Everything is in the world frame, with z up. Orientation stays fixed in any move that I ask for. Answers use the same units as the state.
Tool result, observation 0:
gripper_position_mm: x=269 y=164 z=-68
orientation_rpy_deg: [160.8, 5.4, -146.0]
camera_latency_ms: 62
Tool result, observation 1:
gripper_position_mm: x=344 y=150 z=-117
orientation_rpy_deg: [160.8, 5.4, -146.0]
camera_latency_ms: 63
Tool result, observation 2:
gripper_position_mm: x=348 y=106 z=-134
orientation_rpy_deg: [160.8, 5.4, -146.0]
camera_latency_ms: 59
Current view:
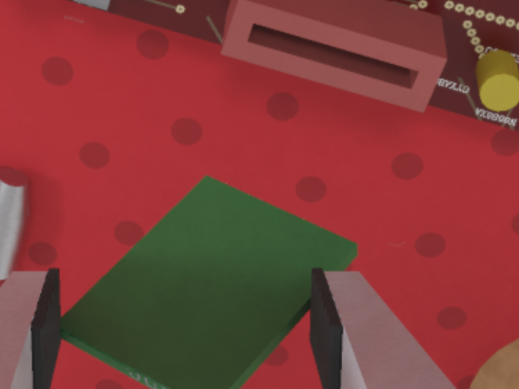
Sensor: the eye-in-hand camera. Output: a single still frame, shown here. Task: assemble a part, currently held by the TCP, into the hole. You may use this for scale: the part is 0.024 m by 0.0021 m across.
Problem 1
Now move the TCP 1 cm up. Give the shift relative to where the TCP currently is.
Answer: x=0 y=0 z=10
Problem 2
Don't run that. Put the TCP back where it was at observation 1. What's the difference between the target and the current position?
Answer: x=-4 y=44 z=17
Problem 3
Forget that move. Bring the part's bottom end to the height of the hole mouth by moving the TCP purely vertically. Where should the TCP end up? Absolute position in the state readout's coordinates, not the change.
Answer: x=348 y=106 z=-162
